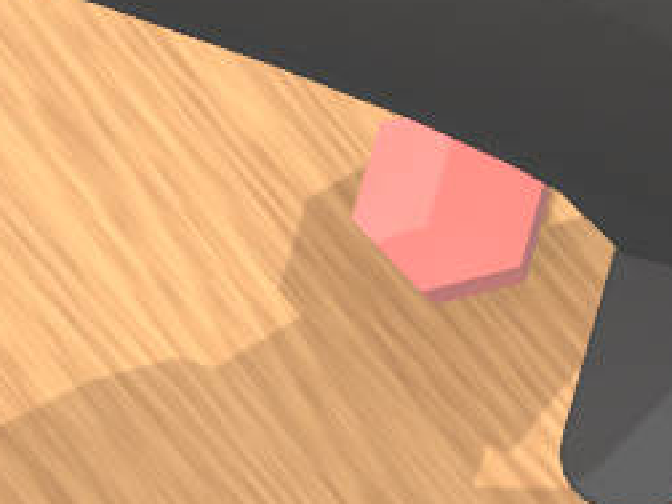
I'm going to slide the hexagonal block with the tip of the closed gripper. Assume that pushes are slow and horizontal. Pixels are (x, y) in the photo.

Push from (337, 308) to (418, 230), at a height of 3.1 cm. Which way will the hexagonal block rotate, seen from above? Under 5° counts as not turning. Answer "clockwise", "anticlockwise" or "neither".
neither
